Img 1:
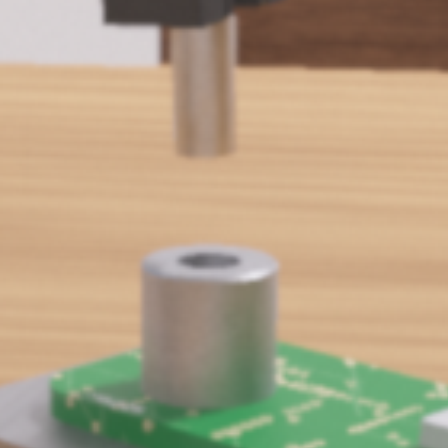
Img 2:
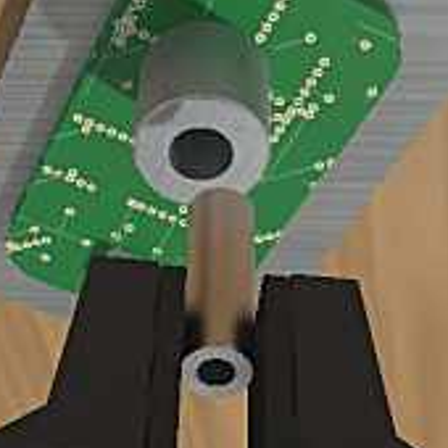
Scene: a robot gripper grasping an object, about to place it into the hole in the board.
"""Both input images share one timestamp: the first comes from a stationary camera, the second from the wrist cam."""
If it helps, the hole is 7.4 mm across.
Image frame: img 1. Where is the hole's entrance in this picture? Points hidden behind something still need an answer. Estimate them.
(209, 260)

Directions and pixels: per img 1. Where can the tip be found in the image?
(205, 152)

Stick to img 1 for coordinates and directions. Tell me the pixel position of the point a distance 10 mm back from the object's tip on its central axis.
(203, 62)

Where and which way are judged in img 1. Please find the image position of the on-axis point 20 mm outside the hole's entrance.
(210, 83)

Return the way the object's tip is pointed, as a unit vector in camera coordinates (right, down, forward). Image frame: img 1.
[0.04, 0.97, 0.26]

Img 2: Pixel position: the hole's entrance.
(200, 154)

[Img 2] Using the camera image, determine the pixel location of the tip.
(220, 214)

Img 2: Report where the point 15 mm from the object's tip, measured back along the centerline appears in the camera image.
(217, 312)

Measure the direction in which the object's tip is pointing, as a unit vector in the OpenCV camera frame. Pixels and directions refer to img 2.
[0.06, -0.72, 0.69]

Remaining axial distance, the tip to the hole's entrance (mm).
11.8 mm

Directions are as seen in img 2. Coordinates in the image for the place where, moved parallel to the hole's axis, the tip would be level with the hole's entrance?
(222, 145)

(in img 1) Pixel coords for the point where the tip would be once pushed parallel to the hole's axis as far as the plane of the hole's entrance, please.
(204, 255)

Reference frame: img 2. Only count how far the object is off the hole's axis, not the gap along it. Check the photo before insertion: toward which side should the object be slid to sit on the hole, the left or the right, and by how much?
The left, 2.4 mm

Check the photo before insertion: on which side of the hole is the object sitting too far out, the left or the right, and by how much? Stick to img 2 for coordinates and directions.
The right, 2.4 mm

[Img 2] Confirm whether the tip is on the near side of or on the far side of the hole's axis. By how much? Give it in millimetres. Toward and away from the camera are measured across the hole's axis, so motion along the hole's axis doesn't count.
1.3 mm to the near side

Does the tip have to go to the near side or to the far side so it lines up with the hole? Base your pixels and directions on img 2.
far side

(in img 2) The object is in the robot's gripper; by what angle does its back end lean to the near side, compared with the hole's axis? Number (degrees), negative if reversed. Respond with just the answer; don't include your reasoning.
+1.9

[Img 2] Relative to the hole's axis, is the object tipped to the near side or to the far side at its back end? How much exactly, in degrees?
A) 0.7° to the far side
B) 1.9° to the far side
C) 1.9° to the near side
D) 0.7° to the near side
C
